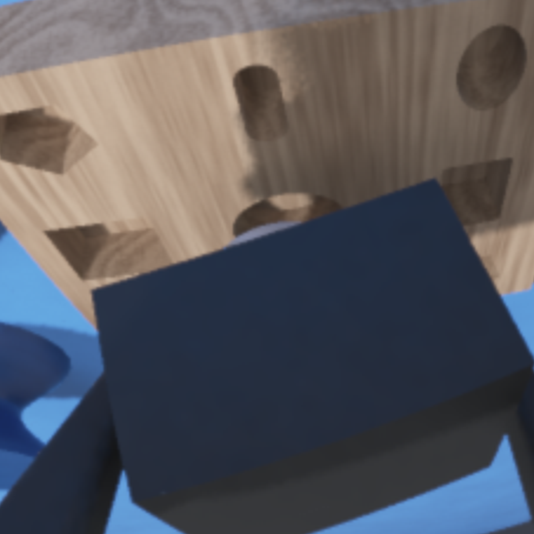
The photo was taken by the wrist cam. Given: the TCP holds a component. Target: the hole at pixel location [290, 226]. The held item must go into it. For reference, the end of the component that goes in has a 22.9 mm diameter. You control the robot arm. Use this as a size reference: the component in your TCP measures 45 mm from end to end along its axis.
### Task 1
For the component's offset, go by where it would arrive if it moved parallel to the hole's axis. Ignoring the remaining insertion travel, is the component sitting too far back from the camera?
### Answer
No.
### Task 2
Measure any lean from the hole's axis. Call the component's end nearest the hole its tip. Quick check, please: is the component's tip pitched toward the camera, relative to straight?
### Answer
No
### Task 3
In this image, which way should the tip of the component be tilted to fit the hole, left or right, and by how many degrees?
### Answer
Right, 11.1 degrees
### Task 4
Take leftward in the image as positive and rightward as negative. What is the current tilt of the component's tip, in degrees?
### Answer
11.1°
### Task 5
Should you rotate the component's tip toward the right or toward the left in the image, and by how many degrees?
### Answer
Toward the right, 11.1°
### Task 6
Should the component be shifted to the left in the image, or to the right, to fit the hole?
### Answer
It should be shifted to the right.
